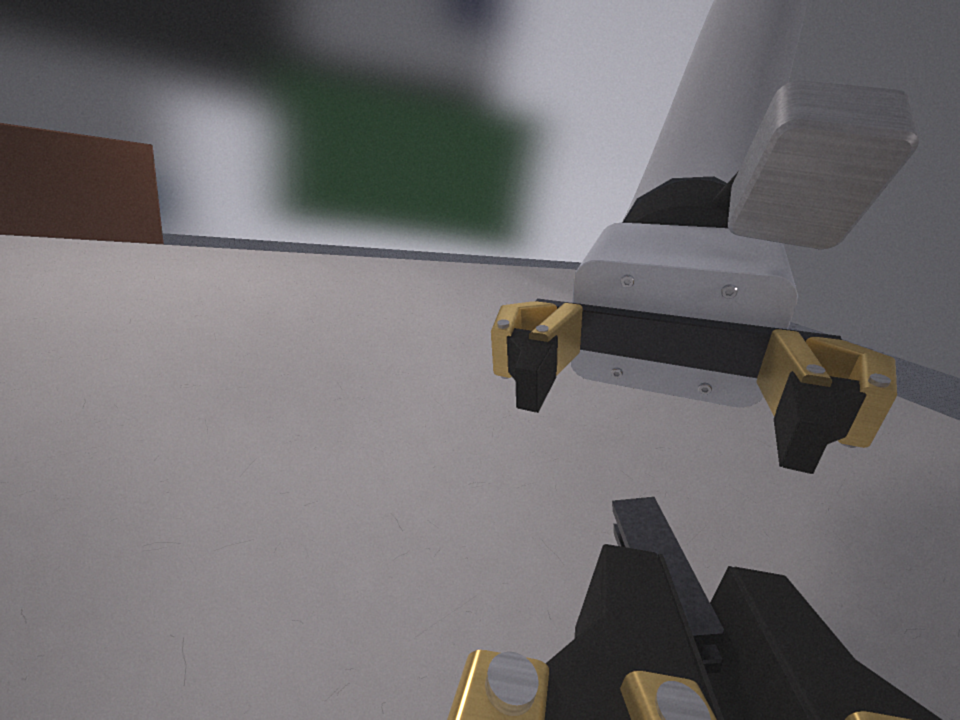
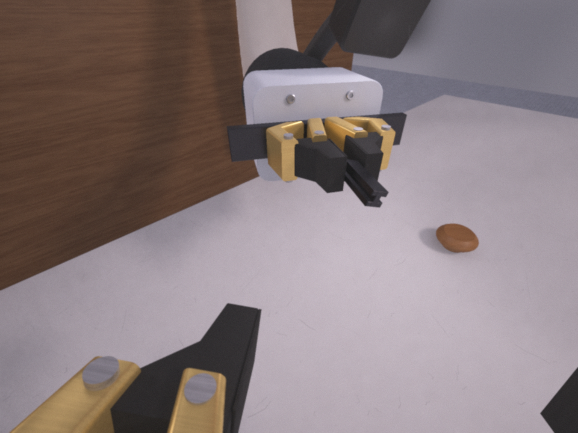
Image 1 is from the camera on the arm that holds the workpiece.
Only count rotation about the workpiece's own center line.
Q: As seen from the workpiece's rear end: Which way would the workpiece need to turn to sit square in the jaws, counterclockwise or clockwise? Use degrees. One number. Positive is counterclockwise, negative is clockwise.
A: -16.8
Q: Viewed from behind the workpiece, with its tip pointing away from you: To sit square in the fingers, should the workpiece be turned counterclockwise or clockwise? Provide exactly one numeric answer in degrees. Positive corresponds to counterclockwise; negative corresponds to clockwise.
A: -16.8
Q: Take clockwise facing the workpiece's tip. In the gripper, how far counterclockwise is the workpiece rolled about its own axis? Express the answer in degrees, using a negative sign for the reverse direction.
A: -16.8
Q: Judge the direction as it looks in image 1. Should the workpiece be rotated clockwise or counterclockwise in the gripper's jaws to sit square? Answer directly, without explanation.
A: clockwise
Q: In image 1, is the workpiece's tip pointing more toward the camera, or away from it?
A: away
